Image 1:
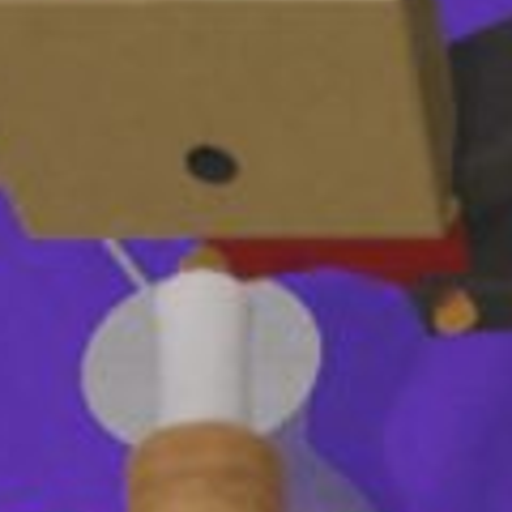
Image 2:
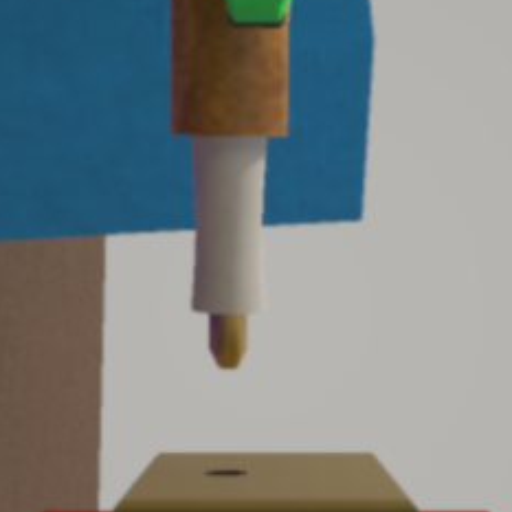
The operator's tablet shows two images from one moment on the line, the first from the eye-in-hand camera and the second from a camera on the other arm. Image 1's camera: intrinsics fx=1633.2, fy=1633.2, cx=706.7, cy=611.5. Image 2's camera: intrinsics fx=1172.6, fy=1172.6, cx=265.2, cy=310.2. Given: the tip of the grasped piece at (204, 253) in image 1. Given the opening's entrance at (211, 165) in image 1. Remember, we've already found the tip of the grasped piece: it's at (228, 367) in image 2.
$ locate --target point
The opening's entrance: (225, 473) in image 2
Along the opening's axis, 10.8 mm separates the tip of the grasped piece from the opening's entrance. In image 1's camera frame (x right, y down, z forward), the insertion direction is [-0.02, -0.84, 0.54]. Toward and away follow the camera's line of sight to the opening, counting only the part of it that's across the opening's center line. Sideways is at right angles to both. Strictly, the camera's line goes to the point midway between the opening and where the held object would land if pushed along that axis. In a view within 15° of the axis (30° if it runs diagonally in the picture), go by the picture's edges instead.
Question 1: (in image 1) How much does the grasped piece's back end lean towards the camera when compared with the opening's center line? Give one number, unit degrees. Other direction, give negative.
4
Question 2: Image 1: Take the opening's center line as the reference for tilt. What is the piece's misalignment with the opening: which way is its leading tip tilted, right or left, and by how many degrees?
Left, 8 degrees
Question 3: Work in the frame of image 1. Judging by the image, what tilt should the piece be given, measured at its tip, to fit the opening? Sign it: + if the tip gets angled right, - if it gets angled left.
8°
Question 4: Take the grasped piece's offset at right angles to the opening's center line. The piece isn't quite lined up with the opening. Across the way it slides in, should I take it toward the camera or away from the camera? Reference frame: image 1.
away
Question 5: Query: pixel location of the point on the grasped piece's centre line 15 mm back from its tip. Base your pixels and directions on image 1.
(205, 389)
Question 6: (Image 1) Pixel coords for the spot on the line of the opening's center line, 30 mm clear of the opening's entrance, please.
(153, 436)
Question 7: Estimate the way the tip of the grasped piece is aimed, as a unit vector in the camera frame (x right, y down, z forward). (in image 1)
[-0.18, -0.82, 0.54]
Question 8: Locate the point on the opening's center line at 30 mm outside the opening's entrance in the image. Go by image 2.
(225, 179)
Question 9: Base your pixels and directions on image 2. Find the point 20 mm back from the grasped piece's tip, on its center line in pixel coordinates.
(228, 168)
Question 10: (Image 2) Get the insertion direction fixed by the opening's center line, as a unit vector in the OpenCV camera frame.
[0.00, 1.00, -0.01]
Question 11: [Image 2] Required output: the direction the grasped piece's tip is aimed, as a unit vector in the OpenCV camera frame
[-0.01, 0.99, 0.15]
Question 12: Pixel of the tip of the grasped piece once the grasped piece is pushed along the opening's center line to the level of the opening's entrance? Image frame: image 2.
(228, 474)
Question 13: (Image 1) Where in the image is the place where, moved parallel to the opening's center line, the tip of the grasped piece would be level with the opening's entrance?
(223, 163)
